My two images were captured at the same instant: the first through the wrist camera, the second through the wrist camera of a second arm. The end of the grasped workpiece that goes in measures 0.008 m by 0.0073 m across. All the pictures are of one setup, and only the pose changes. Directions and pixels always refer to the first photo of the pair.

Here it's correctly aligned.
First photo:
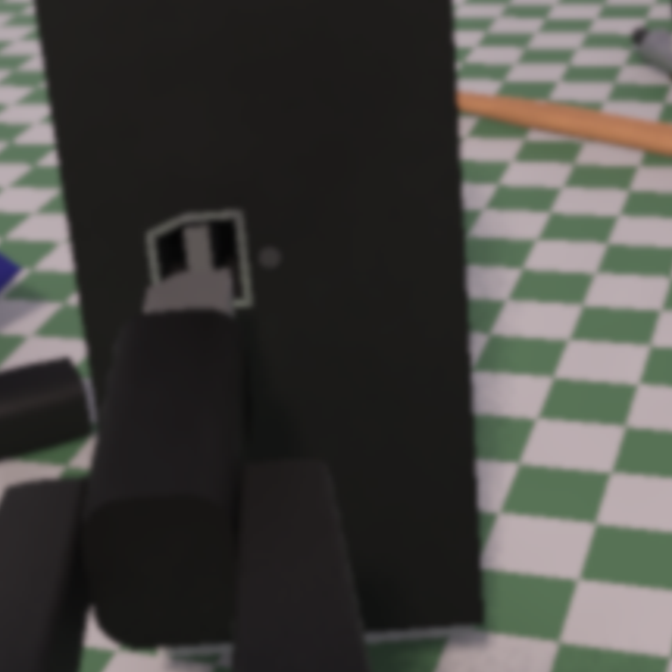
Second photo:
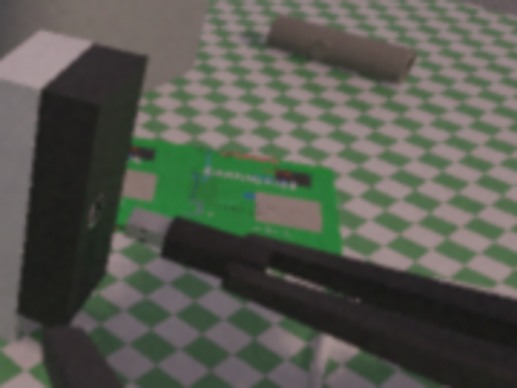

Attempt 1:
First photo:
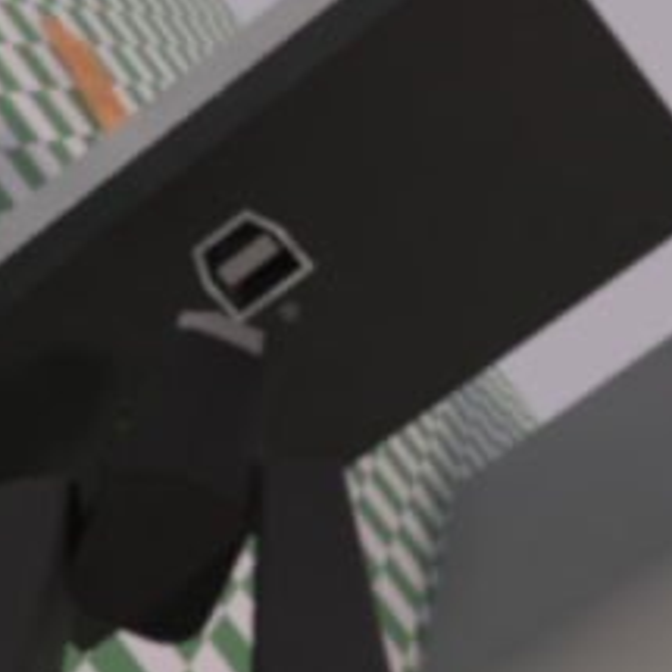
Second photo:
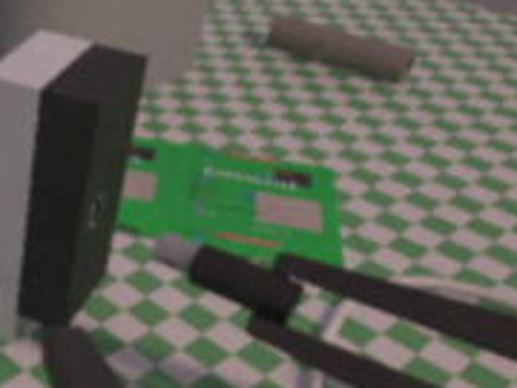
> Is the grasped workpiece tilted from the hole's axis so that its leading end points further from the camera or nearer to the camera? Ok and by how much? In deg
Further, 6°
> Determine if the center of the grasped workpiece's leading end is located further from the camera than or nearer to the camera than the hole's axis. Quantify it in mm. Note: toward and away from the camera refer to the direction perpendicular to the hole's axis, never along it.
Nearer, 0.1 mm

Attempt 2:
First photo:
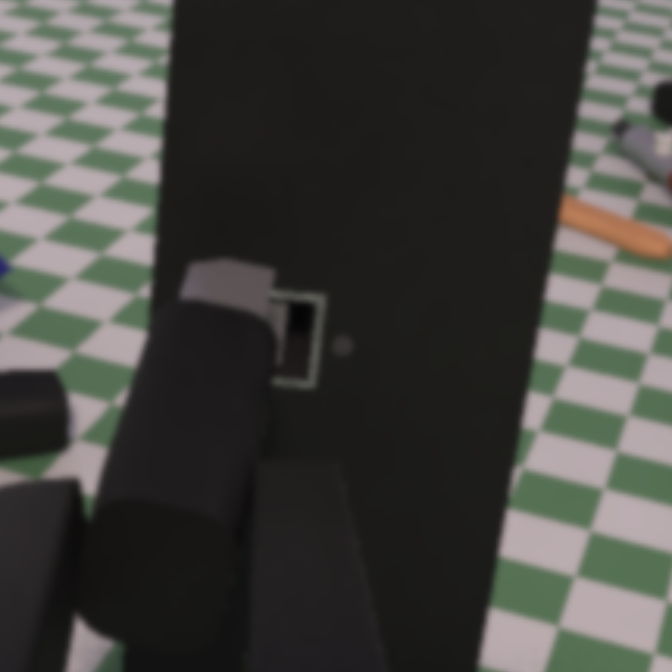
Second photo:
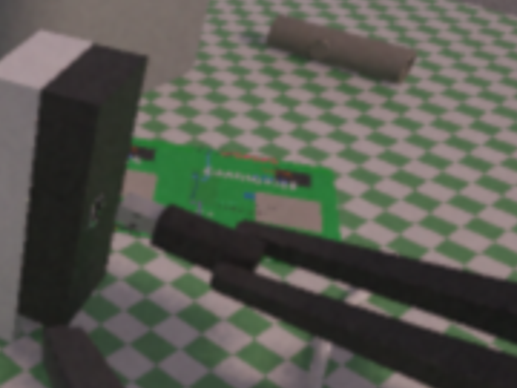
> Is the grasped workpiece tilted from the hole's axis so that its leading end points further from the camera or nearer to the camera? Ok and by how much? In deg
Nearer, 2°
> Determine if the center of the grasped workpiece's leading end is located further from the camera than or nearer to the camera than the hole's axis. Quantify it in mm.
Nearer, 8.2 mm

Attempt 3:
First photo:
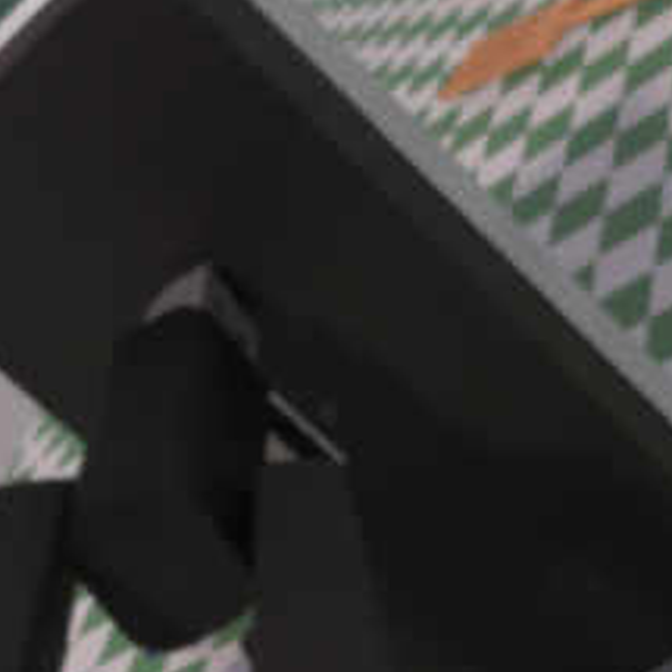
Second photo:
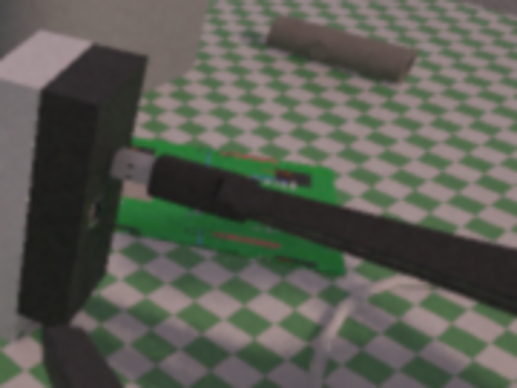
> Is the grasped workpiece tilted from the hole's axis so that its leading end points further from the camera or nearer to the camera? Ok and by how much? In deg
Further, 1°
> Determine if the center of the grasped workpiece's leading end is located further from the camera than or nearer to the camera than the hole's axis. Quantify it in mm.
Nearer, 14.7 mm

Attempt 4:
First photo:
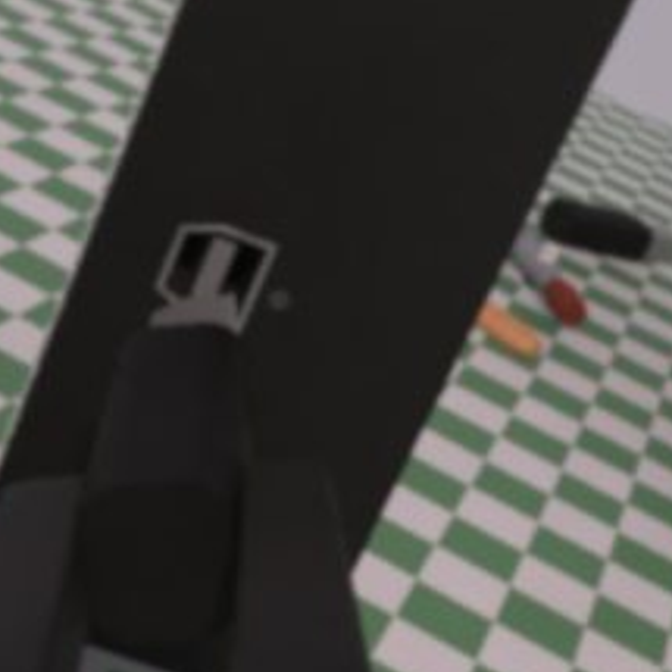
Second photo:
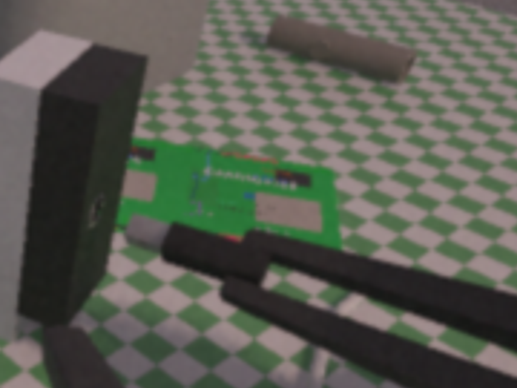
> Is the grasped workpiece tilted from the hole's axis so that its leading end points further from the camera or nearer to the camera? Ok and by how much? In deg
Further, 2°
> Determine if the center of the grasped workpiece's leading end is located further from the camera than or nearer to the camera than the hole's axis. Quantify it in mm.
Further, 1.8 mm

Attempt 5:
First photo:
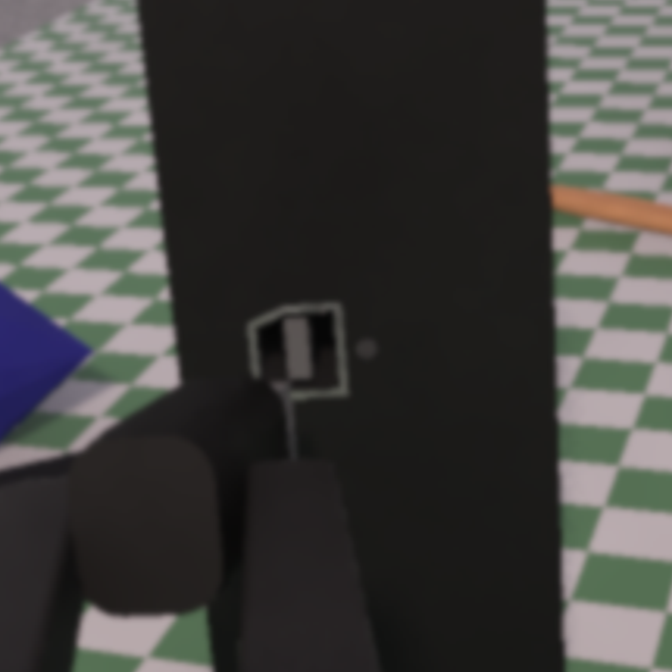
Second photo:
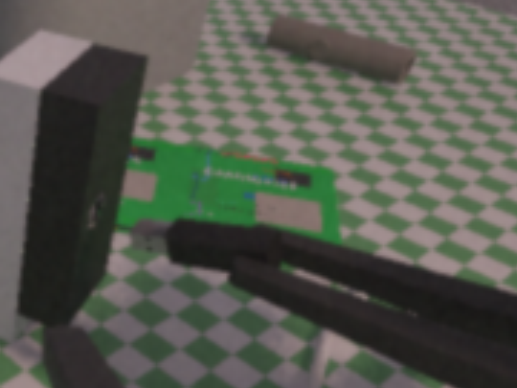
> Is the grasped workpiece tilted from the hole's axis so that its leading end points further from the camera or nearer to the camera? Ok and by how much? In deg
Further, 17°
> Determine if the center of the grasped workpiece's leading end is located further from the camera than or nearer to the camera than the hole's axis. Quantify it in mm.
Further, 1.1 mm
